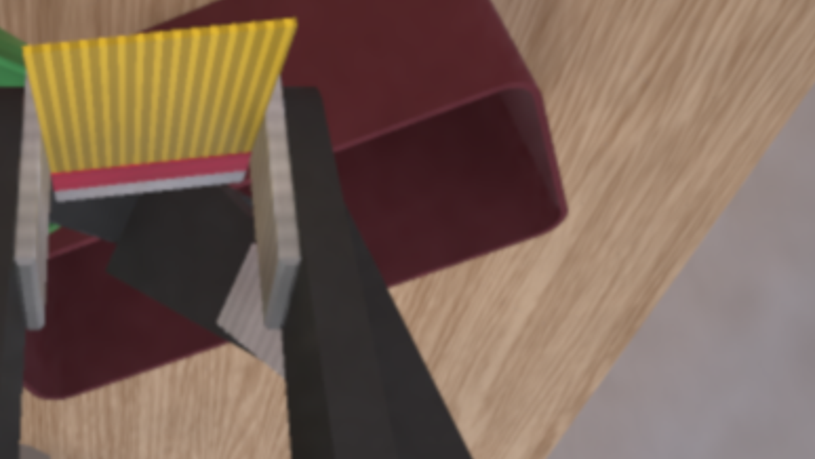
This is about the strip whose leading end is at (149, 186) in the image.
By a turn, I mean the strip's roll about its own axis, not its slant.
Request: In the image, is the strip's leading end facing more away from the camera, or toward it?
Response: Away

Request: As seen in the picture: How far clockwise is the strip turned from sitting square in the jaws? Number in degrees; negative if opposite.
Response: -6

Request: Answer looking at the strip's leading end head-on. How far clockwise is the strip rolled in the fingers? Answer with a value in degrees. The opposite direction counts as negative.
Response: 6
